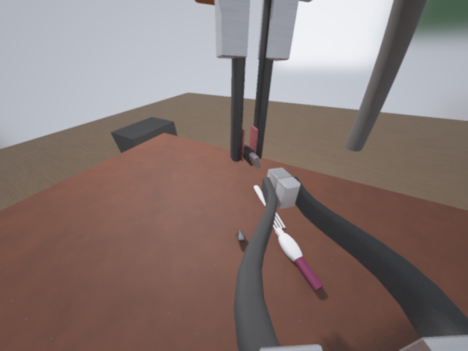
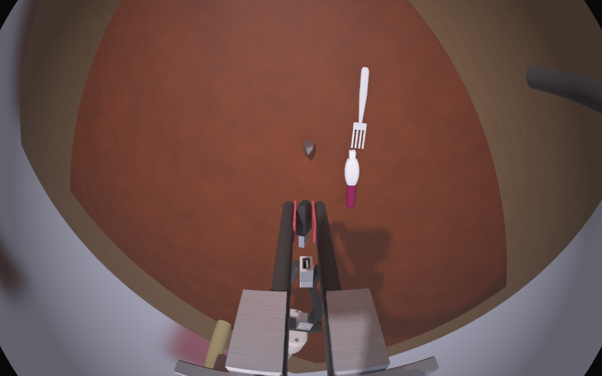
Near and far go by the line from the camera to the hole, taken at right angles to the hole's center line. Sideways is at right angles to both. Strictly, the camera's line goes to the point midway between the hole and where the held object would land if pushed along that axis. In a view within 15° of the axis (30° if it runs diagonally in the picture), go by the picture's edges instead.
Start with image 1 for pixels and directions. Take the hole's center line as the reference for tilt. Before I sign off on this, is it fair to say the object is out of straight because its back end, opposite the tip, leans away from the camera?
Yes
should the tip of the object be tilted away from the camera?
yes
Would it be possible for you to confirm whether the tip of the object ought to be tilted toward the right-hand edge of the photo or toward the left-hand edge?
It ought to be tilted toward the left-hand edge.
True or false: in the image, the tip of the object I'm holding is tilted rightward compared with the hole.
True
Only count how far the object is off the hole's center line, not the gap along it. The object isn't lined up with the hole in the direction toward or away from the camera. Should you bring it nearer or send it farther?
Farther
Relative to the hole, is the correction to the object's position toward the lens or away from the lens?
Away from the lens
